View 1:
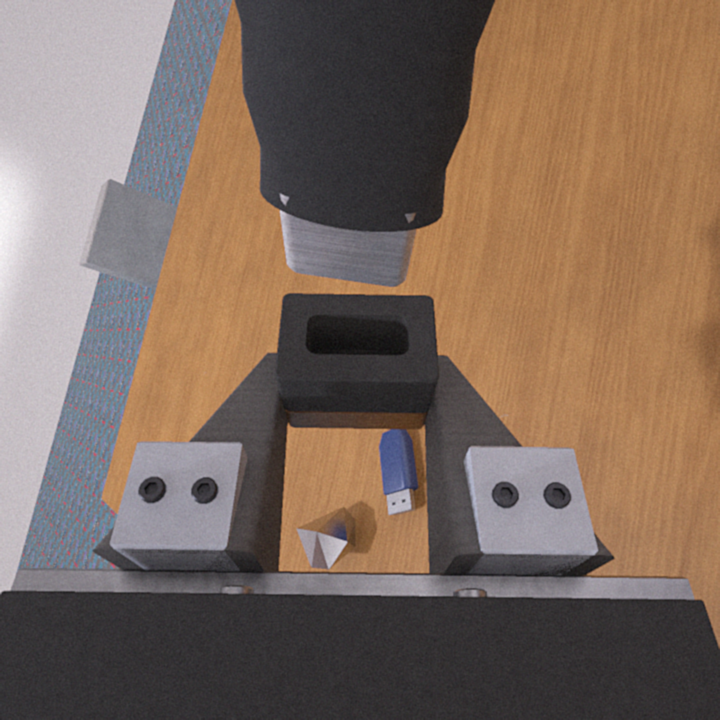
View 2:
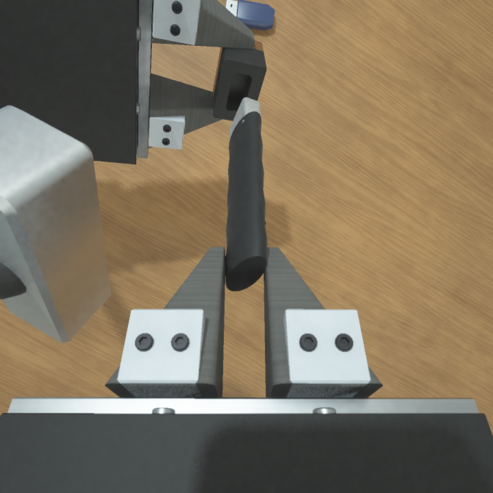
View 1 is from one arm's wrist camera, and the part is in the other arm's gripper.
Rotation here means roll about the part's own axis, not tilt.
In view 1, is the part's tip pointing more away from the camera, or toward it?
away

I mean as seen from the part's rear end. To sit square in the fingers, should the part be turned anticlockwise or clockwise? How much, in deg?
22 degrees anticlockwise

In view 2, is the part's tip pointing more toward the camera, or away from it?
away

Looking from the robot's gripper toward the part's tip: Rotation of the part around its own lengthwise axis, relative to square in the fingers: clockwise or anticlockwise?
clockwise
